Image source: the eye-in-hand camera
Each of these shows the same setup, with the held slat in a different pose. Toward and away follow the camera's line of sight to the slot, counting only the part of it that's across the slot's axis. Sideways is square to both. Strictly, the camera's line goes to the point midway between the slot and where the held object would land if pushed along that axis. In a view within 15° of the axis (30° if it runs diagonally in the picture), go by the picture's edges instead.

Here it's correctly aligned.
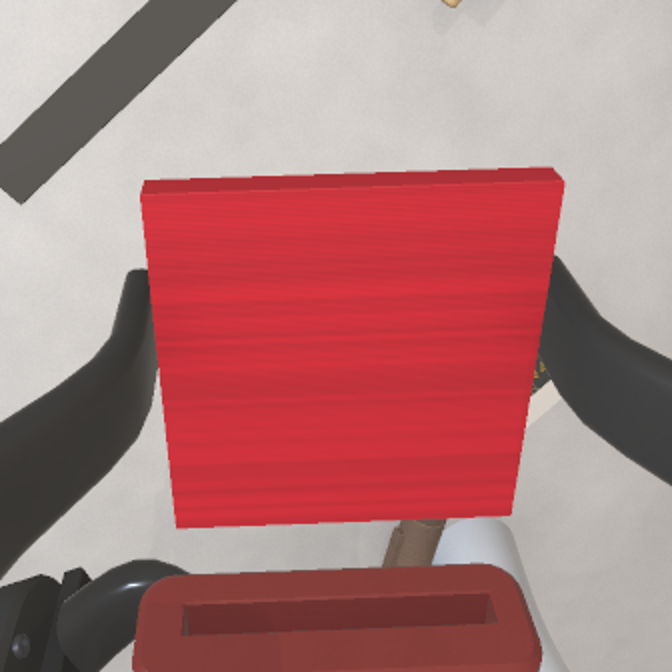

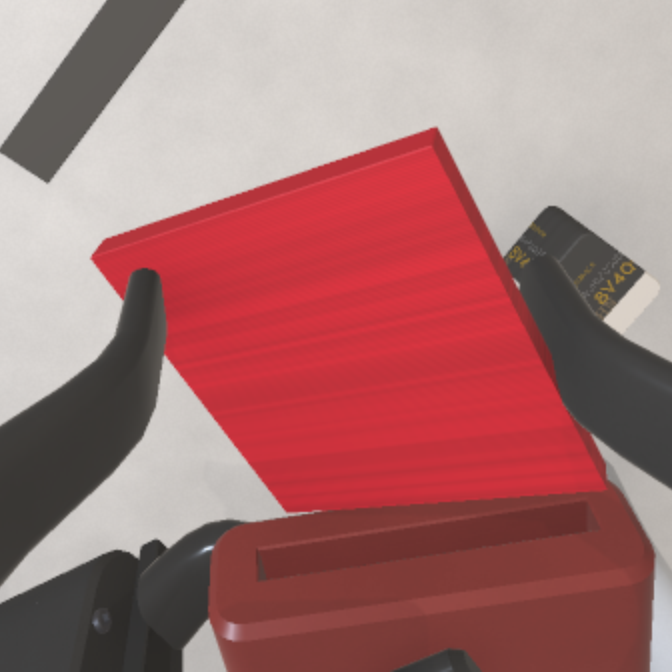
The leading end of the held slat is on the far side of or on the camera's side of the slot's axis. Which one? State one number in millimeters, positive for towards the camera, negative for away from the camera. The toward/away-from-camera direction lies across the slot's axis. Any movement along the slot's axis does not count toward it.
-1.8
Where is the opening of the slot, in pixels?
(424, 538)
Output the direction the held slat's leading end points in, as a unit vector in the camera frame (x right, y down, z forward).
[0.49, 0.78, 0.38]

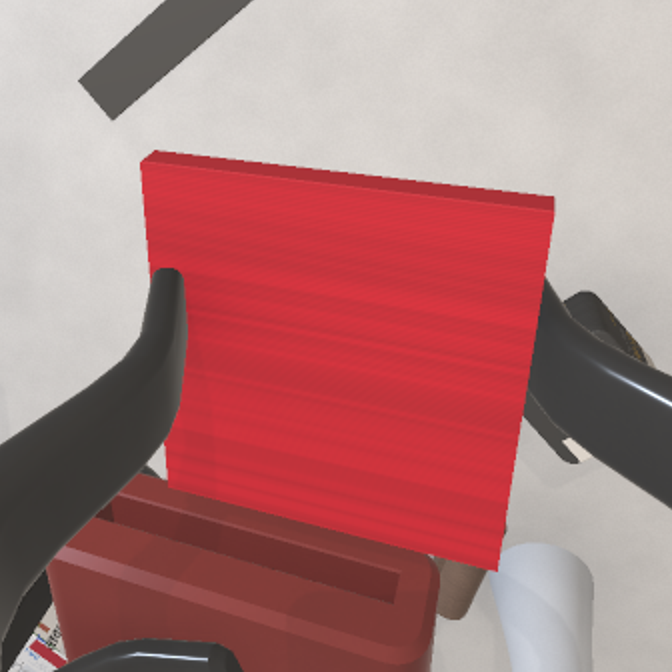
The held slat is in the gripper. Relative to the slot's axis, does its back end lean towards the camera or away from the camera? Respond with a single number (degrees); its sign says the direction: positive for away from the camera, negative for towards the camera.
2
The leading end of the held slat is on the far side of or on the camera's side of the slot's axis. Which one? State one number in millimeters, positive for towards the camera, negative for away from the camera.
5.5
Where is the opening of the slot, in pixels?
(239, 542)
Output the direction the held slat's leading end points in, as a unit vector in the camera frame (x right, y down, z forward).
[0.01, 0.91, 0.41]

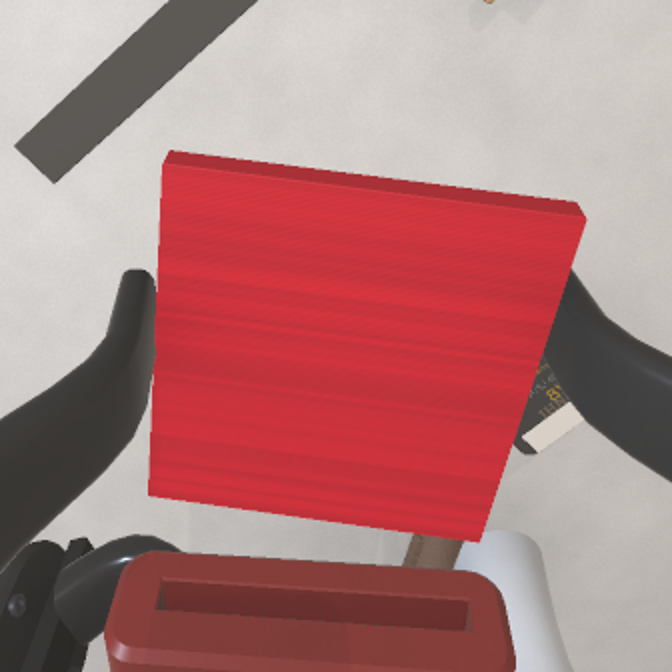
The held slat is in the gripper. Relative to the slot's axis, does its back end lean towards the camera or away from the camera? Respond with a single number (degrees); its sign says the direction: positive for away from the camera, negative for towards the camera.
0
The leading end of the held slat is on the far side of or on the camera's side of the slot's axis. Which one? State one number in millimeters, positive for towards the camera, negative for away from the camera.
-0.2
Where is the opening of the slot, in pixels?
(312, 603)
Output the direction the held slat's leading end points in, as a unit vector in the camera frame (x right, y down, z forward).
[-0.10, 0.89, 0.45]

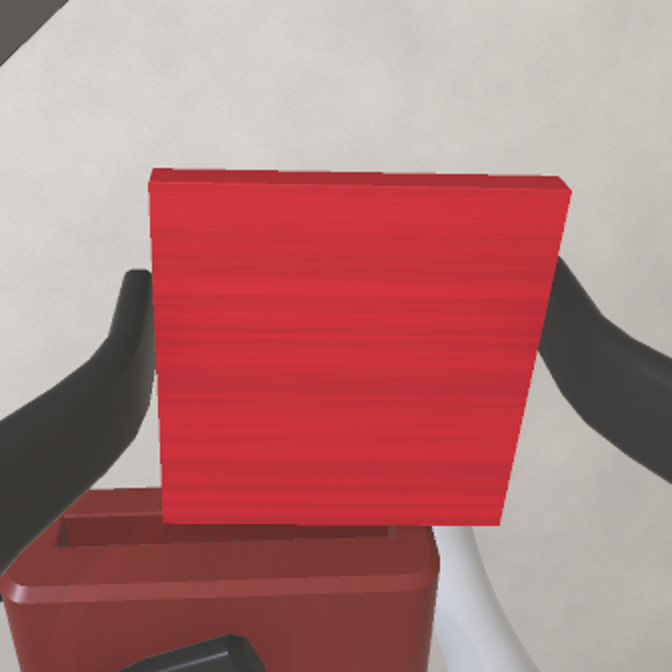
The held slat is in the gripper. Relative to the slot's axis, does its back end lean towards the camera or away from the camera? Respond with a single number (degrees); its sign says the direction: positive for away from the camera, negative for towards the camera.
1
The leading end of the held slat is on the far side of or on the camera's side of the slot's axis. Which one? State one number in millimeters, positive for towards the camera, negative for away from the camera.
0.9
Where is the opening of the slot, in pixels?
(227, 525)
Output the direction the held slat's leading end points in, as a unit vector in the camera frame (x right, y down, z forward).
[-0.03, 0.90, 0.43]

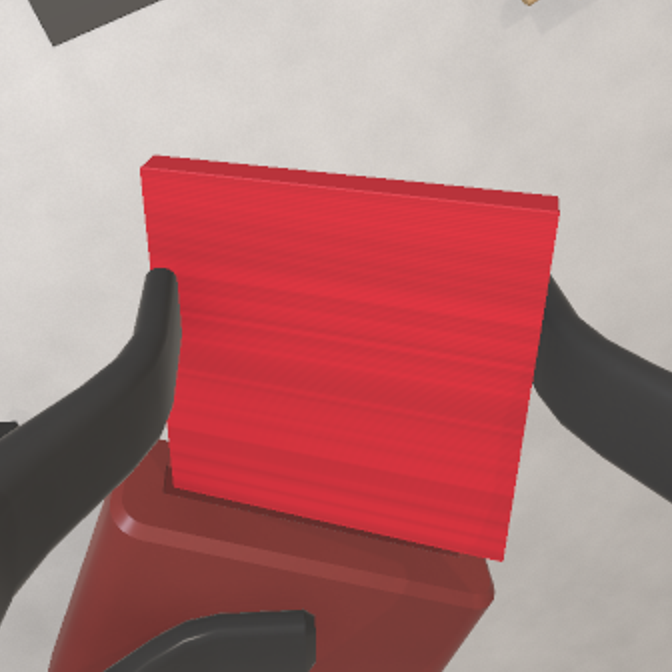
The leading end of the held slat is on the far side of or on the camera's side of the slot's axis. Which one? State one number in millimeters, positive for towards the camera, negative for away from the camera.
8.9
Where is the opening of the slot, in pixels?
(316, 511)
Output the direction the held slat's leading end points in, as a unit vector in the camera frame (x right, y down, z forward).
[0.02, 0.90, 0.44]
